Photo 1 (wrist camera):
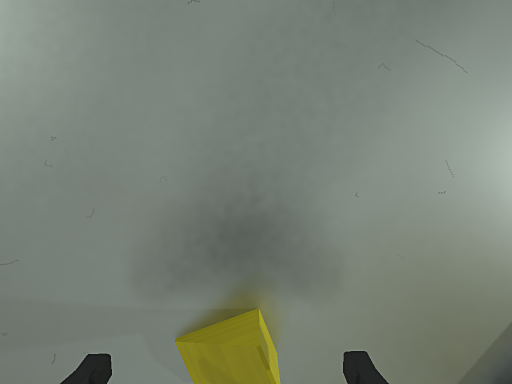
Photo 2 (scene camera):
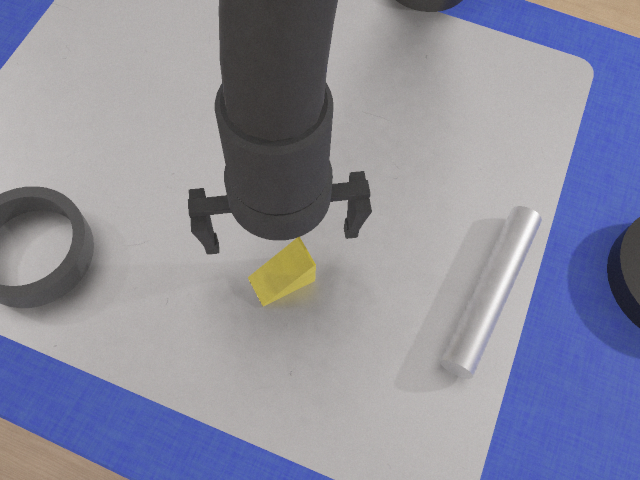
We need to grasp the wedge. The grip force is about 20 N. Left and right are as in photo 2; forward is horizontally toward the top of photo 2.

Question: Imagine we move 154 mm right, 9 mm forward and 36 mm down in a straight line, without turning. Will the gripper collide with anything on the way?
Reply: Yes
